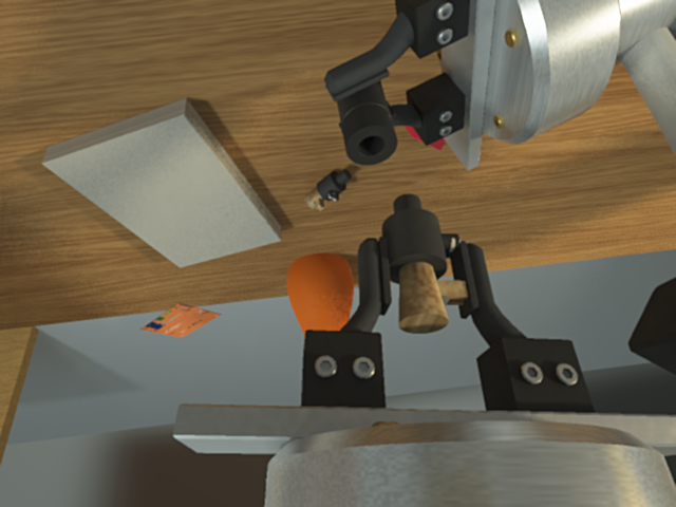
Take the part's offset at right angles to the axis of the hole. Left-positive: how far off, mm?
-6.2 mm
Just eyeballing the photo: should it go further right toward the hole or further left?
It should go further left.
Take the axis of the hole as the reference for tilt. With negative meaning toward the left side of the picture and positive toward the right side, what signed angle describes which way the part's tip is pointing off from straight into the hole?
+6°
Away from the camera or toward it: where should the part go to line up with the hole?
Toward it
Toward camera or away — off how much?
6.2 mm away from the camera.
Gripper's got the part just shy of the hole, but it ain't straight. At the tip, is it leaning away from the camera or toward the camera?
Away
